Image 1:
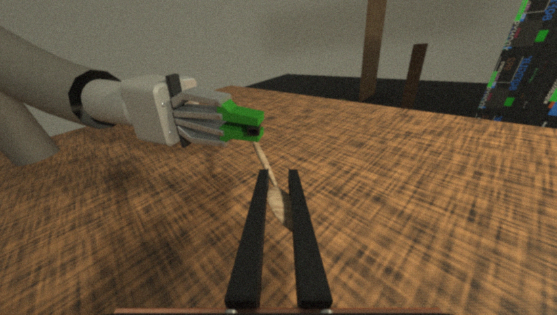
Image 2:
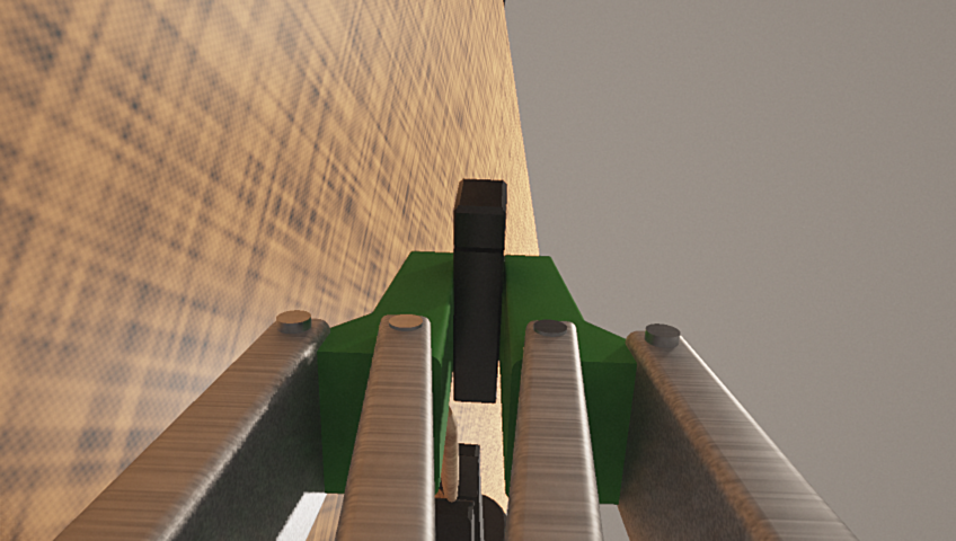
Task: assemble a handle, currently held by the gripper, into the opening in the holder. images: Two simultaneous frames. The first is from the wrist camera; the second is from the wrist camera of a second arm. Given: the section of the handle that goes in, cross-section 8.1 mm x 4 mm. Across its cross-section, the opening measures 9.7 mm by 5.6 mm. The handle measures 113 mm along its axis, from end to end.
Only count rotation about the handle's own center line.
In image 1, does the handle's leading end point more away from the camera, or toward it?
Away

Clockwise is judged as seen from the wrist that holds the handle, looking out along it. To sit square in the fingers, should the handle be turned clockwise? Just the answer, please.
No

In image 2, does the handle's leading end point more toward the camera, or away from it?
Toward

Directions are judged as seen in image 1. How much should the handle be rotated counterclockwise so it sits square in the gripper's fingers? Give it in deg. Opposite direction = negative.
32.2

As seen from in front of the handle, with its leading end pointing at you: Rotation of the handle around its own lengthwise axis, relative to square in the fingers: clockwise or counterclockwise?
Counterclockwise
